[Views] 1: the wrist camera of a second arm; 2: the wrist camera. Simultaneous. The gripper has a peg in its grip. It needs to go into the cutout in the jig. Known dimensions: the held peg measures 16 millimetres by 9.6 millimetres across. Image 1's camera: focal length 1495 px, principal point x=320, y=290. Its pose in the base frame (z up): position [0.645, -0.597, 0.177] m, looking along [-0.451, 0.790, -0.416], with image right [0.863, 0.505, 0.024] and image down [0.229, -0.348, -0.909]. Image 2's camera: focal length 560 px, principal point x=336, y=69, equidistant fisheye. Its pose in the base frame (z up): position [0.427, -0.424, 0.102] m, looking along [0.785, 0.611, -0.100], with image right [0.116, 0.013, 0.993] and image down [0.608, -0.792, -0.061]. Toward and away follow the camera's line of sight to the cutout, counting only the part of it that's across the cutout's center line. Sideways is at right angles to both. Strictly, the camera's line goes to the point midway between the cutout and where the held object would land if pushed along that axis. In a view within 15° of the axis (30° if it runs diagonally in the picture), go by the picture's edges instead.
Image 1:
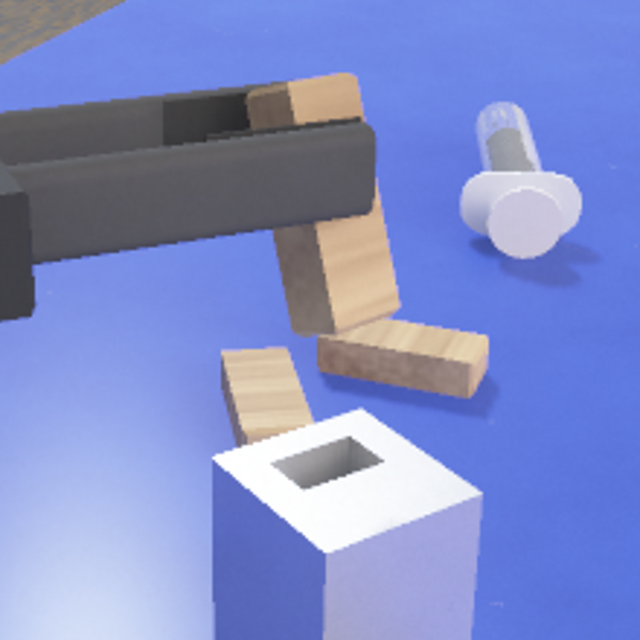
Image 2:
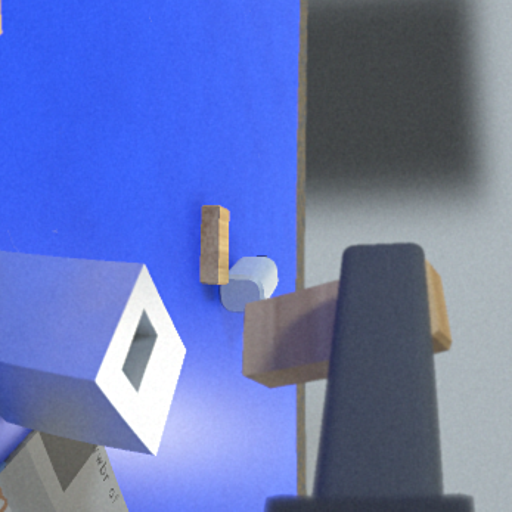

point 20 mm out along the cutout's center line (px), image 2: x=229, y=359
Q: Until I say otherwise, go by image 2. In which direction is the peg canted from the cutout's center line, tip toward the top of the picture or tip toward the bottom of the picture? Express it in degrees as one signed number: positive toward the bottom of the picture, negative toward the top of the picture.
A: +11
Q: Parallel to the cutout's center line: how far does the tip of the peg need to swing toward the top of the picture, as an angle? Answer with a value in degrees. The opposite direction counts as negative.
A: +11
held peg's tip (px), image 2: x=253, y=347
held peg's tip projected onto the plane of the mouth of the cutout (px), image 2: x=144, y=339
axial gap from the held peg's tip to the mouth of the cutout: 24.5 mm
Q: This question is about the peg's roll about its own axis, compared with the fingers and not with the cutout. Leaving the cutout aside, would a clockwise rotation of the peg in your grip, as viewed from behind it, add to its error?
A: No
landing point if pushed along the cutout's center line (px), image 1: x=343, y=456
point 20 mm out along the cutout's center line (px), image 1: x=330, y=355
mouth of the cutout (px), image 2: x=140, y=351
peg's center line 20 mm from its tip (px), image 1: x=324, y=204
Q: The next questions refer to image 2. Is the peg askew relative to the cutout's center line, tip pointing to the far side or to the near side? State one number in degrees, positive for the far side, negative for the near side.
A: +18
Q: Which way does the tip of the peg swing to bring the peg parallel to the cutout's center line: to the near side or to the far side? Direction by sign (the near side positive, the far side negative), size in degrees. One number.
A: +18
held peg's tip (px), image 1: x=348, y=326
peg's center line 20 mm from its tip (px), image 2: x=340, y=328
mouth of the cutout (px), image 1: x=327, y=462
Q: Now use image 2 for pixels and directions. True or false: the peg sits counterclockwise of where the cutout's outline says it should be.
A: True.
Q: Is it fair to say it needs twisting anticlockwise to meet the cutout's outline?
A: No
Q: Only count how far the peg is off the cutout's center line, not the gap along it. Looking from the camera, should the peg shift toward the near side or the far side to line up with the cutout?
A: Near side
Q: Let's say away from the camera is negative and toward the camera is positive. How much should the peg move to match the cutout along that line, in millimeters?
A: +1.8 mm
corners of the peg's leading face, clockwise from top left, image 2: x=244, y=311, x=264, y=323, x=263, y=383, x=241, y=373
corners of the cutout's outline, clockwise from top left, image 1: x=267, y=462, x=349, y=435, x=386, y=462, x=303, y=491
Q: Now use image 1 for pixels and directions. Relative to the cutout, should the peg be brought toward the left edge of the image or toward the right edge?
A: It should be brought toward the left edge.
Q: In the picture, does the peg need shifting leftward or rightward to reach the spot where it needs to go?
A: It needs shifting leftward.
